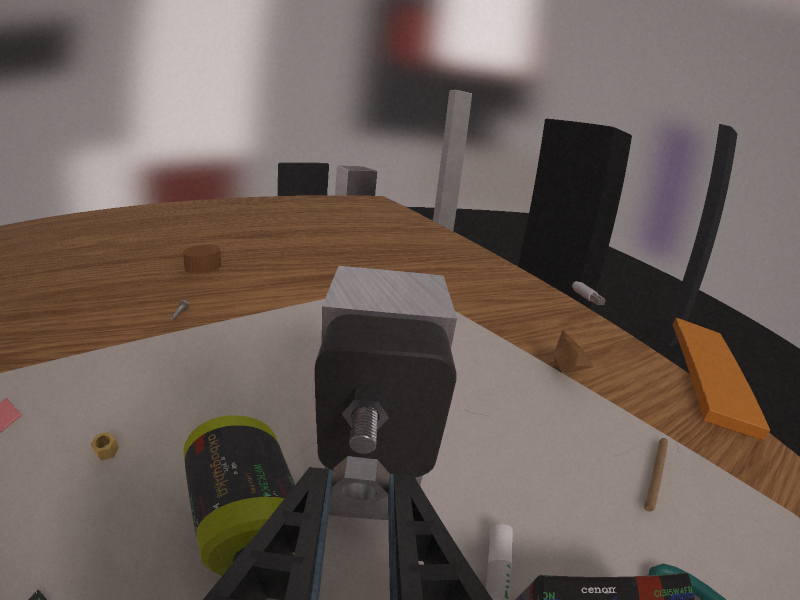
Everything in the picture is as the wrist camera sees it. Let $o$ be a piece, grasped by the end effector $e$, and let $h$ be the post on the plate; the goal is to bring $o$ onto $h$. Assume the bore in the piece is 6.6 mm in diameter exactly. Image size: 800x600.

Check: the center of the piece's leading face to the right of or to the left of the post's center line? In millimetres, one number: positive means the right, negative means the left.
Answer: 0
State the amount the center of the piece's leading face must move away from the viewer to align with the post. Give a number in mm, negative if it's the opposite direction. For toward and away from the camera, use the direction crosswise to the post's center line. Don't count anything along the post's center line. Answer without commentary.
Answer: 1
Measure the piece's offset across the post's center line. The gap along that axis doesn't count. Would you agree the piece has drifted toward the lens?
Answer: Yes
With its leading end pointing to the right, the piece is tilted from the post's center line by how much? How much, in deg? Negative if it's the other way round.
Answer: 2
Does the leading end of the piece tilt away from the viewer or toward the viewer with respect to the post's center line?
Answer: toward
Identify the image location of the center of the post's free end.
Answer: (362, 445)
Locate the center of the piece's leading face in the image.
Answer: (362, 470)
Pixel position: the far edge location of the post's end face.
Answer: (361, 454)
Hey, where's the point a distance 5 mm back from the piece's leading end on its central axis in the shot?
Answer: (359, 491)
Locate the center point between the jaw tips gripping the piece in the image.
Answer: (360, 479)
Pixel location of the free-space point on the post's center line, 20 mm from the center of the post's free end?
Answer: (355, 524)
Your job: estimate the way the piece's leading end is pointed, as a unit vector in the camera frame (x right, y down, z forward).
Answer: [0.03, -0.51, 0.86]
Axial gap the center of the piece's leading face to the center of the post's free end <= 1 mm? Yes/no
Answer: no
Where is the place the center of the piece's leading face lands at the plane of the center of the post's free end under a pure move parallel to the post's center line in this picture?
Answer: (364, 442)
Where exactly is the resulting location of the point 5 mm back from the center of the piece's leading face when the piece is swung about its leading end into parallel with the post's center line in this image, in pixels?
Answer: (360, 490)
